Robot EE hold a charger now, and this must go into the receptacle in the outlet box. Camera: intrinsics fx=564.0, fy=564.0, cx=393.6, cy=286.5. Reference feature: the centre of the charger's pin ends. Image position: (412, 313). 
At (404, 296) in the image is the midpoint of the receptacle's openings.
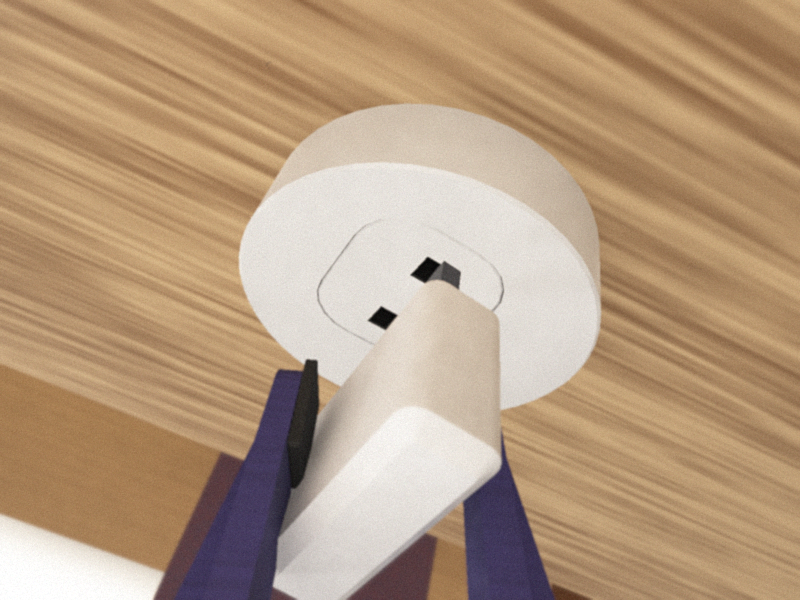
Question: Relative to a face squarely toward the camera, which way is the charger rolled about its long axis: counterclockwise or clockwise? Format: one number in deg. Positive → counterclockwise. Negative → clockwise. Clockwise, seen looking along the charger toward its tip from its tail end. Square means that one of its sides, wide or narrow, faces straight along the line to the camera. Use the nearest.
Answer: -22.4
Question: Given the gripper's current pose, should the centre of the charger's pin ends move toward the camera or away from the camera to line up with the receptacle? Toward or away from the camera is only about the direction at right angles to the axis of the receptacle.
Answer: away
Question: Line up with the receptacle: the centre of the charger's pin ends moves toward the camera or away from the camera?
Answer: away
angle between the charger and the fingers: 9.7°
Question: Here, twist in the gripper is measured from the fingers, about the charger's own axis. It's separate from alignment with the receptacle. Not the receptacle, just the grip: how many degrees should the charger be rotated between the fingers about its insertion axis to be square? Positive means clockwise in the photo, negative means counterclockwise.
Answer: -28.6°
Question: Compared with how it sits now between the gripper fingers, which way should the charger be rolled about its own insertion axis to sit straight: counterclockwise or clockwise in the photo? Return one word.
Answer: counterclockwise
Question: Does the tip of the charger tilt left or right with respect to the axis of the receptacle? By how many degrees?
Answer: left, 1.0°
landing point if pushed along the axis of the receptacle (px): (425, 265)
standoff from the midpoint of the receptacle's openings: 14.2 mm
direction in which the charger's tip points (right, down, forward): [0.15, -0.51, 0.85]
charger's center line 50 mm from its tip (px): (363, 527)
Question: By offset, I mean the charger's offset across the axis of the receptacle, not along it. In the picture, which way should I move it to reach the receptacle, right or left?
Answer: left
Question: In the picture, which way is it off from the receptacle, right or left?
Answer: right
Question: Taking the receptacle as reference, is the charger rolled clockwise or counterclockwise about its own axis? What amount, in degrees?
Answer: counterclockwise, 0.1°
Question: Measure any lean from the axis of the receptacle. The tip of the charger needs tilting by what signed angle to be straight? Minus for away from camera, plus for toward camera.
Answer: +16.7°
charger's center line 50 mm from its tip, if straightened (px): (342, 572)
